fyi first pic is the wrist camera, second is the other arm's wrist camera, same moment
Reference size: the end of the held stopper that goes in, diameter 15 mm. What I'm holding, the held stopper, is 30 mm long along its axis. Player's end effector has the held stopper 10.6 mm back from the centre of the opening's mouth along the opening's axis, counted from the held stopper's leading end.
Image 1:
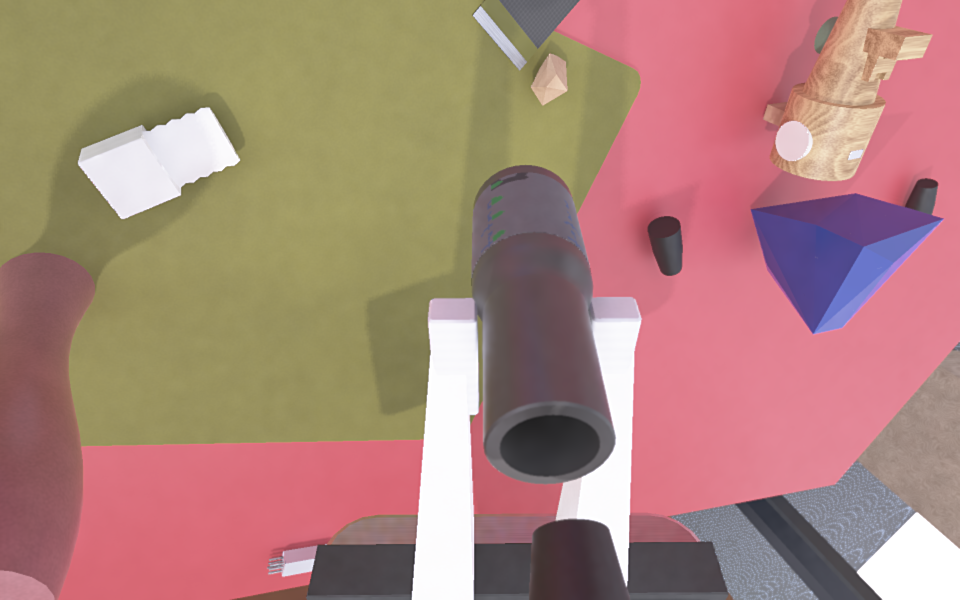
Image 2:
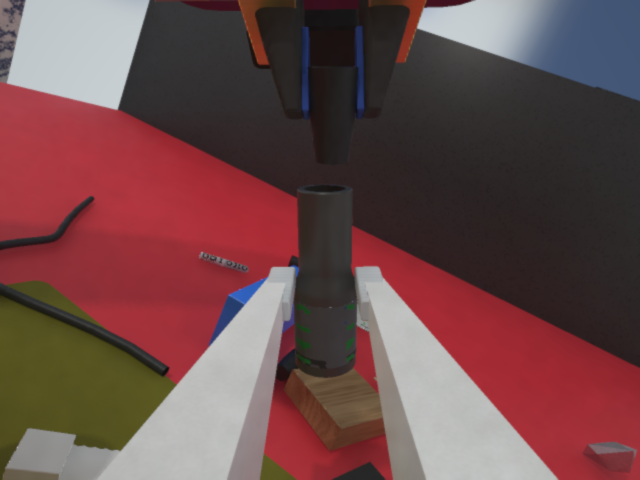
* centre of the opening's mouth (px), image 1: [549, 447]
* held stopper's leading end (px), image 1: [571, 534]
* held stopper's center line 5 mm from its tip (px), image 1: [575, 570]
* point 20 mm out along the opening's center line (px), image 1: [564, 578]
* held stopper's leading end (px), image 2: [332, 160]
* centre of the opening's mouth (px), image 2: [324, 188]
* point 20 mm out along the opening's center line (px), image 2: [324, 131]
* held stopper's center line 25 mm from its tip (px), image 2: [332, 83]
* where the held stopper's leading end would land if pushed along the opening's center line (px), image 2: [332, 191]
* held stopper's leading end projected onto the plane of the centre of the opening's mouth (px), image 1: [563, 472]
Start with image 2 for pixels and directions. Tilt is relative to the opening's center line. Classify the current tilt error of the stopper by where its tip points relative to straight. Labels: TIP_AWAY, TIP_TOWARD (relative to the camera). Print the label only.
TIP_AWAY
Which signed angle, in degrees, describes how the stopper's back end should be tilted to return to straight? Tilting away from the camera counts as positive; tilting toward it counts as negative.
+7.3°
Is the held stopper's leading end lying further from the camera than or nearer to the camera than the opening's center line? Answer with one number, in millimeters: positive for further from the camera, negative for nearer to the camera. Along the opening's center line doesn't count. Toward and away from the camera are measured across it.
-6
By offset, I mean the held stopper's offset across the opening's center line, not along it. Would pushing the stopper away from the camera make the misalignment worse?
No
